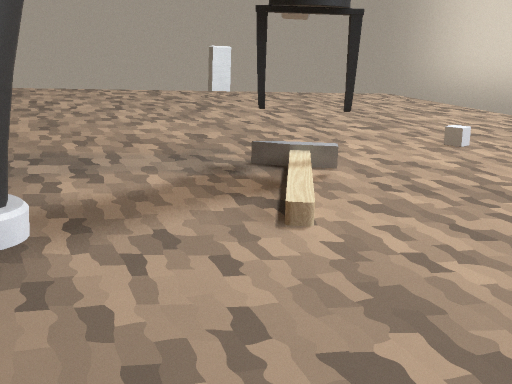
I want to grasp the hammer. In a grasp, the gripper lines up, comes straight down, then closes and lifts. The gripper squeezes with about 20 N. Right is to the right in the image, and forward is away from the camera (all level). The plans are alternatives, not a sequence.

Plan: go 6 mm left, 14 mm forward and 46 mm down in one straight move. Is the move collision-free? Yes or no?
No

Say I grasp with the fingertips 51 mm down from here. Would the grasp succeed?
Yes.

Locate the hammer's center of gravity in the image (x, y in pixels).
(302, 157)

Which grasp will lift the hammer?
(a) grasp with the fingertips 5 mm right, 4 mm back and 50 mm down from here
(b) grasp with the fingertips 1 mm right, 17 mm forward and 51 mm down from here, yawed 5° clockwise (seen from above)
(a)

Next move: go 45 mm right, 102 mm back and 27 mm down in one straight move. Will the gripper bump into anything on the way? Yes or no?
No

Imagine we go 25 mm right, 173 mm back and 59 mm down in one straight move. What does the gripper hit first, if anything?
The hammer

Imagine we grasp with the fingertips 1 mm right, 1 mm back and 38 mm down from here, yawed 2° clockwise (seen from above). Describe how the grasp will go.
The fingers miss it, and close on air.

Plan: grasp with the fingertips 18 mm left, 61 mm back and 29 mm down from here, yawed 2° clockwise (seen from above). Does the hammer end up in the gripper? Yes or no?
No

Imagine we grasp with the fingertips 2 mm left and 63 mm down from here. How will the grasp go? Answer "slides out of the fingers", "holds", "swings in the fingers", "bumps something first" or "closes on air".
bumps something first
